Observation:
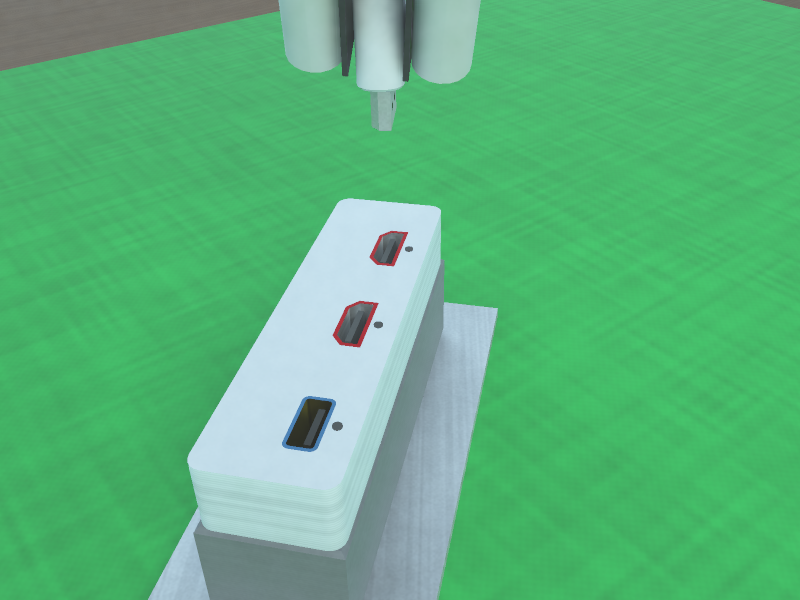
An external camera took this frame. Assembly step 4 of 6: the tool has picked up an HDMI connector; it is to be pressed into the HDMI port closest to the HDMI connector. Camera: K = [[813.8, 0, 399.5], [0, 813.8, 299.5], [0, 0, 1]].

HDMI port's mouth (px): (387, 247)
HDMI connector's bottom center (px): (384, 119)
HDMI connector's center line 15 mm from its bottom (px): (381, 52)
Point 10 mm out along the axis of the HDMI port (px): (386, 212)
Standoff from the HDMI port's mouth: 33.5 mm
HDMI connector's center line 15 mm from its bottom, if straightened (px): (382, 53)
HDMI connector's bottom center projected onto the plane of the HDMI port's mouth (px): (387, 247)
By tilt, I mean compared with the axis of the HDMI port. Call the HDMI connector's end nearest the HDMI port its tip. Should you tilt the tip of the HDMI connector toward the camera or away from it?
away
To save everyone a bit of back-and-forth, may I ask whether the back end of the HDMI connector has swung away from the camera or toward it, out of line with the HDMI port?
Away
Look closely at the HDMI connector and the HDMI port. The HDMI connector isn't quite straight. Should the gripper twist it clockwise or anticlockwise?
clockwise
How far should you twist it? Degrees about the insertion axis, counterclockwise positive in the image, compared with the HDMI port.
-8
